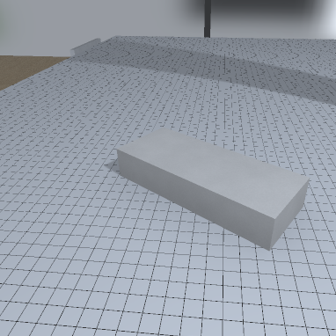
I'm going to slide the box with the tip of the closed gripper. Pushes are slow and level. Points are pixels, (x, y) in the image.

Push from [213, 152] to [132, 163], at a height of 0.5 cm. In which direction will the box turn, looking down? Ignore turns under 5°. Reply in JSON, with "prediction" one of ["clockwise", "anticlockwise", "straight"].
{"prediction": "anticlockwise"}
